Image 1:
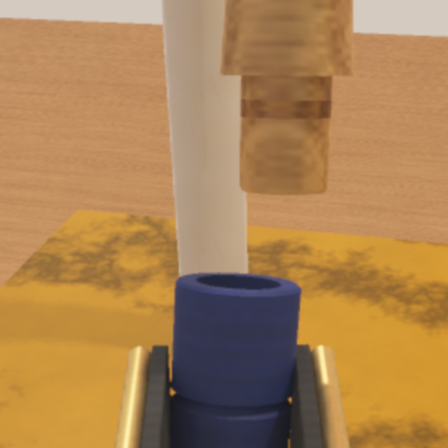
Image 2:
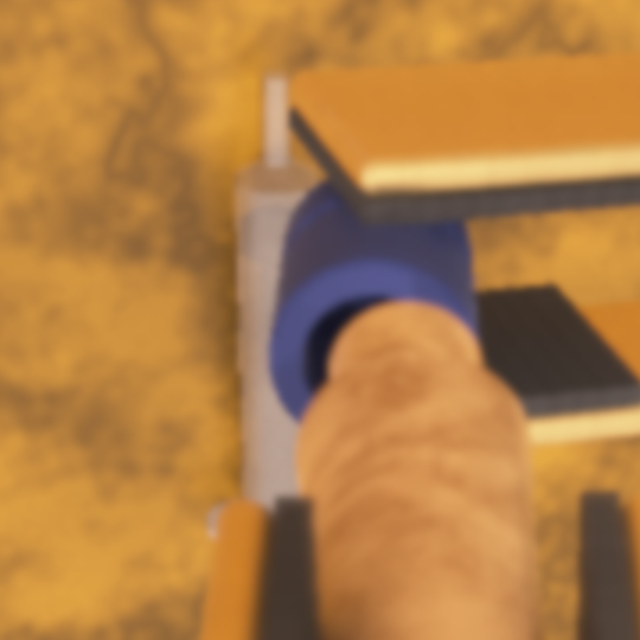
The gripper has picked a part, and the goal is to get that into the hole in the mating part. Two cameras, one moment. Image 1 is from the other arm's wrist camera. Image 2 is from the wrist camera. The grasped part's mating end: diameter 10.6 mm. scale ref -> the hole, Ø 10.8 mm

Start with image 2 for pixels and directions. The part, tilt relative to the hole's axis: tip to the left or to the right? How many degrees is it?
3° left
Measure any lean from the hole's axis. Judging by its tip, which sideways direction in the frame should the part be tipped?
Right
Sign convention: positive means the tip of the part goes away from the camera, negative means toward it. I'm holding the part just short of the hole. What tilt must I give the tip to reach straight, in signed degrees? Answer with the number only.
3
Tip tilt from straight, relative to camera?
3° toward the camera.
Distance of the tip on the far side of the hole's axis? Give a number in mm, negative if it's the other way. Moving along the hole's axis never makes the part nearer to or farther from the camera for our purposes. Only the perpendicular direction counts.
-4.6
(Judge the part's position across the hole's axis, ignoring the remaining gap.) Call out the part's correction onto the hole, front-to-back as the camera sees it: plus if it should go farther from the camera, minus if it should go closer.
+4.6 mm
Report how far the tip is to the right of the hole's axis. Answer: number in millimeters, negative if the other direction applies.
+2.4
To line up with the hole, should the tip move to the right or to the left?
Left
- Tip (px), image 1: (283, 190)
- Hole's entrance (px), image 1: (238, 282)
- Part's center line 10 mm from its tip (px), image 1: (285, 102)
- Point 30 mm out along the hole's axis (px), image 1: (254, 24)
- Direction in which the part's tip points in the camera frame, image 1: [-0.01, 0.94, 0.35]
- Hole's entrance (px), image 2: (373, 362)
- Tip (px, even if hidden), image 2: (405, 369)
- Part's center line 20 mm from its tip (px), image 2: (418, 511)
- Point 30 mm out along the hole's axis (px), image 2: (366, 548)
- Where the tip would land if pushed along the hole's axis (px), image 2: (406, 306)
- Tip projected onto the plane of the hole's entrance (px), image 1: (276, 287)
